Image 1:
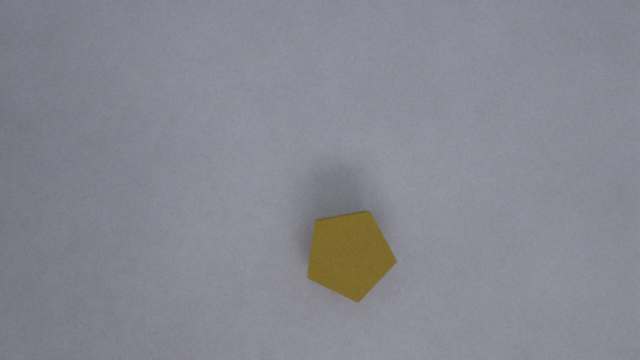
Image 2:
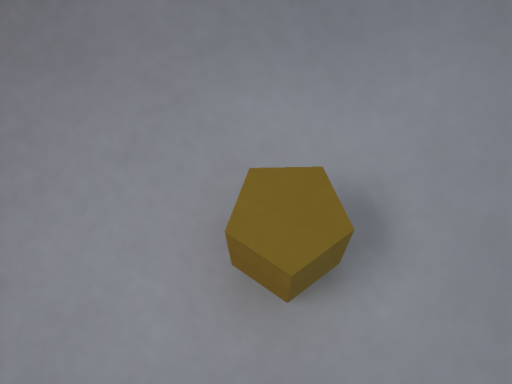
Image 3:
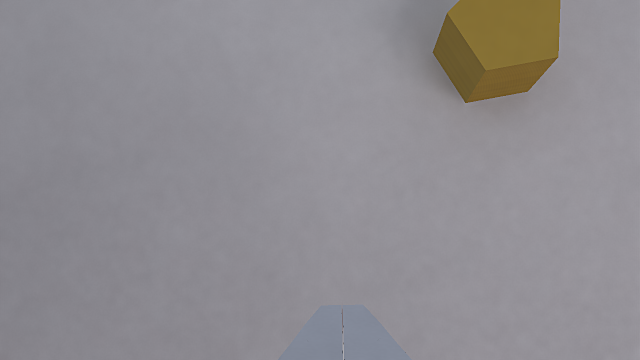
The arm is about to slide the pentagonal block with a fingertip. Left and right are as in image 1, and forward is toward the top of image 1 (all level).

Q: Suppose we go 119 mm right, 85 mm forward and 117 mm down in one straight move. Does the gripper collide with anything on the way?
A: Yes.
